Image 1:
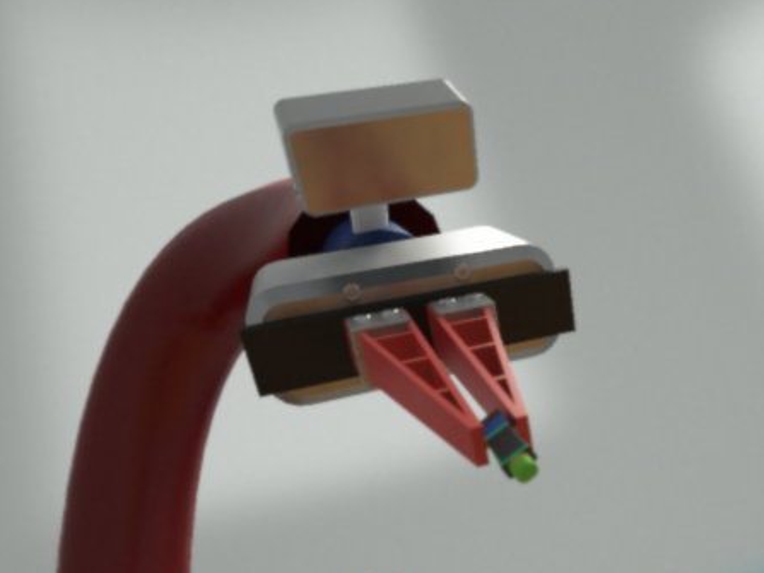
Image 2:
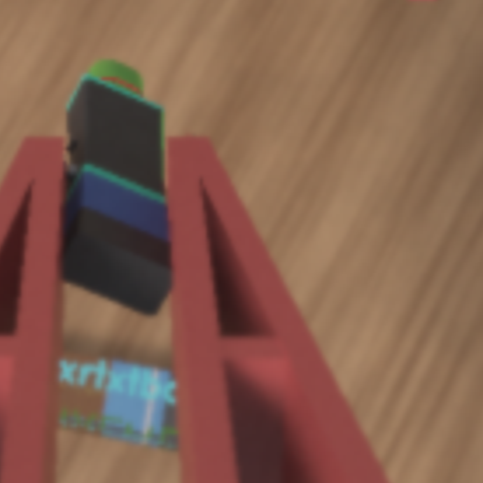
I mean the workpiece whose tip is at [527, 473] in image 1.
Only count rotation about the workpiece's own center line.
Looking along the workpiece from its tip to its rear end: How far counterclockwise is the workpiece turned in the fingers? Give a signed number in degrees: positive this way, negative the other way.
25.9

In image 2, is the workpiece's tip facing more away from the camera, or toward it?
Away

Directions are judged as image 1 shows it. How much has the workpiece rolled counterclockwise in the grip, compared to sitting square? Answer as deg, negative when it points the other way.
25.9

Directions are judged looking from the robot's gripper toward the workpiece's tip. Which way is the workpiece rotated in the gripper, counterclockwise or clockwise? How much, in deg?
Clockwise, 25.9°

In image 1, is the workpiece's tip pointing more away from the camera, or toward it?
Toward
